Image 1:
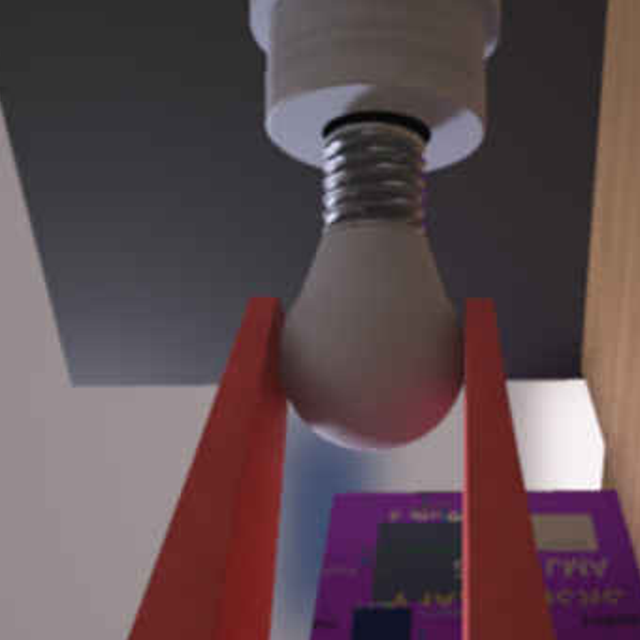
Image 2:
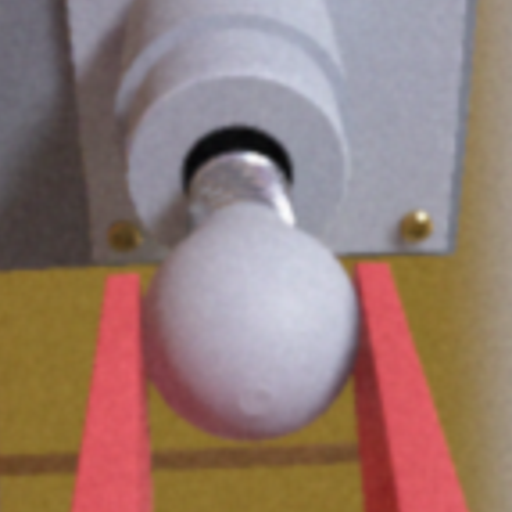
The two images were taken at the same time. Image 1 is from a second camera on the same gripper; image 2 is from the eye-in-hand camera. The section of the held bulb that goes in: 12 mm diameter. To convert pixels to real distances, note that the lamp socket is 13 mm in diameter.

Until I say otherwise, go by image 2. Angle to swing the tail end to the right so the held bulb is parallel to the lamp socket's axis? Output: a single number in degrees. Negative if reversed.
-1
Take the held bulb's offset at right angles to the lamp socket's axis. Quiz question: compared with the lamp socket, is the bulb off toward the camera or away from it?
Away from it
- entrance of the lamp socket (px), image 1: (377, 135)
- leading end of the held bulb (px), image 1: (375, 143)
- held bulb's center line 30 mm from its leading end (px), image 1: (373, 399)
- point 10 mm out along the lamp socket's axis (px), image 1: (377, 216)
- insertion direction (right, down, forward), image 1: [-0.01, -0.99, 0.14]
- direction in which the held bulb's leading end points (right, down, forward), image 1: [0.00, -0.99, 0.14]
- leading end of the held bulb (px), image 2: (238, 197)
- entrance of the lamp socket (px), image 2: (237, 175)
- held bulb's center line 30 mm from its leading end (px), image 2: (252, 361)
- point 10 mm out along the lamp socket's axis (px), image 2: (240, 221)
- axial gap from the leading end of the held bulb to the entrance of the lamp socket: 1.8 mm
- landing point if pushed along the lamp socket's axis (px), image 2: (238, 189)
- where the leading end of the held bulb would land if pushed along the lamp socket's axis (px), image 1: (375, 128)
